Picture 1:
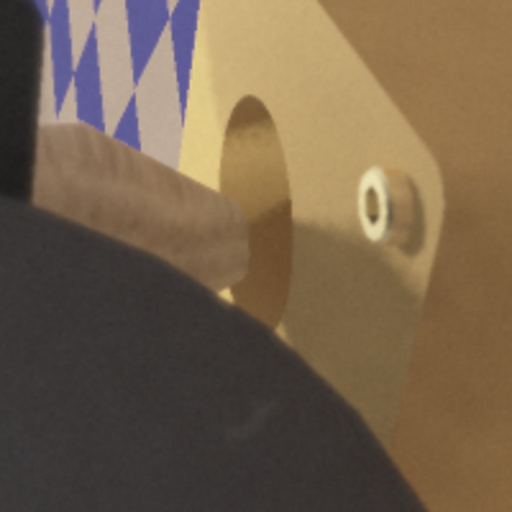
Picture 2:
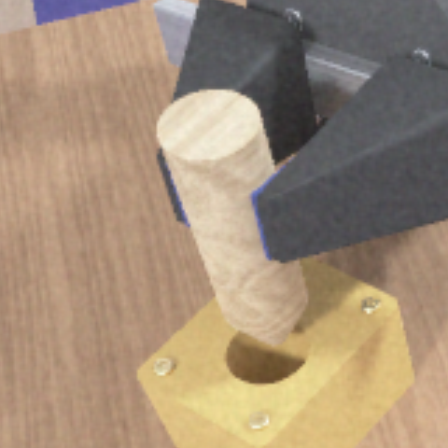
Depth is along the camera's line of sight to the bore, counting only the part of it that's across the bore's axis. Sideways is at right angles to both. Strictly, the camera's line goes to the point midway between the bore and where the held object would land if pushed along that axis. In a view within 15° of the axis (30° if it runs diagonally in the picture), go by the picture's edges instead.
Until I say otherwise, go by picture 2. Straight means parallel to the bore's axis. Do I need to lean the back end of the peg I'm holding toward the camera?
No.

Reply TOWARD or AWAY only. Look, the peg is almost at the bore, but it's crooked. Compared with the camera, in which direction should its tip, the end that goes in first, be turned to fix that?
TOWARD

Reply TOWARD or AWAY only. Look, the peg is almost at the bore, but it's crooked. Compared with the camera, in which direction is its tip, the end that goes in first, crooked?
AWAY

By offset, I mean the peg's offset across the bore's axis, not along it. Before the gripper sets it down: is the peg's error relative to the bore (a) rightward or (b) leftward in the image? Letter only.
a

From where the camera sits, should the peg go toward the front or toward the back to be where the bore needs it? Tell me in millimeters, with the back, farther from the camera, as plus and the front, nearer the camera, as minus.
-2.2 mm

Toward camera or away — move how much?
2.2 mm toward the camera.

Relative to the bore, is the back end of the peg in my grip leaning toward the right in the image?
Yes
